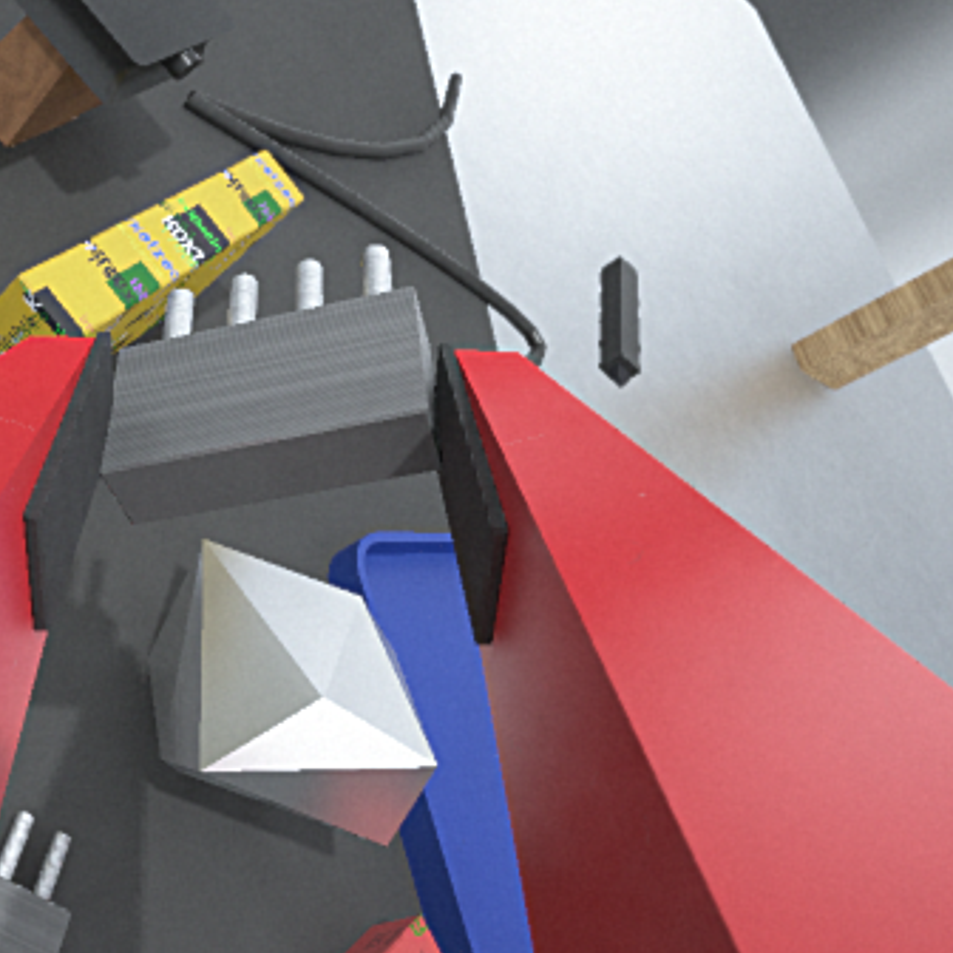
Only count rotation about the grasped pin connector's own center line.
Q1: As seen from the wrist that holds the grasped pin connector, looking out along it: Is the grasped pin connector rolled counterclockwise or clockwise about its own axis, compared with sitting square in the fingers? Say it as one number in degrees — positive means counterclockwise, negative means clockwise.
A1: 18
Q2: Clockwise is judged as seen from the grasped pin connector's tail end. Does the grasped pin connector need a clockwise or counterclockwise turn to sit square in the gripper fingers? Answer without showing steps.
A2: Clockwise
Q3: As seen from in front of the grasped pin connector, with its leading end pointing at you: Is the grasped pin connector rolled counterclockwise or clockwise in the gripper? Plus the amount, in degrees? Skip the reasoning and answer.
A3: 18° clockwise
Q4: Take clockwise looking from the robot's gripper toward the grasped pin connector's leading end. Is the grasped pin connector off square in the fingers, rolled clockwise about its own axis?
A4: No
